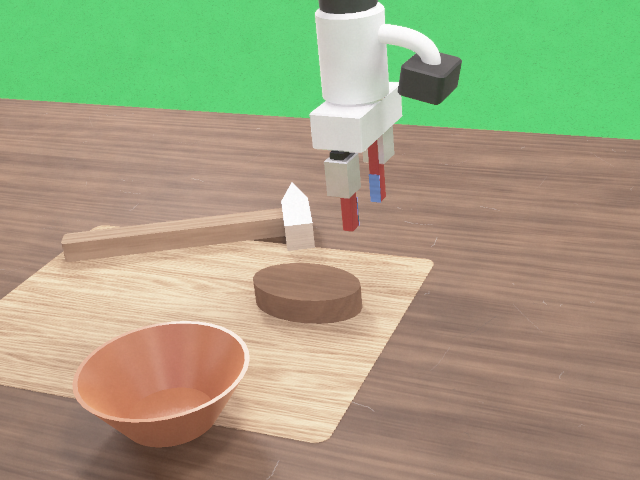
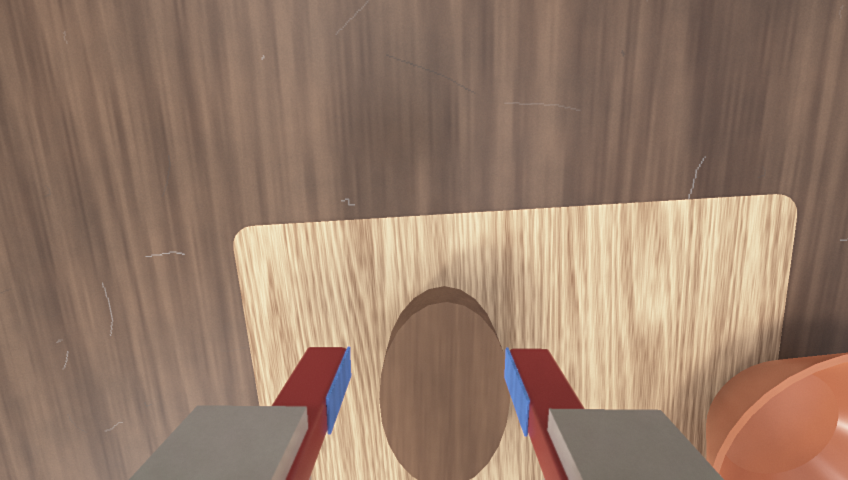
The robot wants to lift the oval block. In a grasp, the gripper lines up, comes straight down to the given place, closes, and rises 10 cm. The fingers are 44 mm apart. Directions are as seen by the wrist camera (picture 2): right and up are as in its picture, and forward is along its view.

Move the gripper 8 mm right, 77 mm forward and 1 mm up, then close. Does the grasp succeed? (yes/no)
no
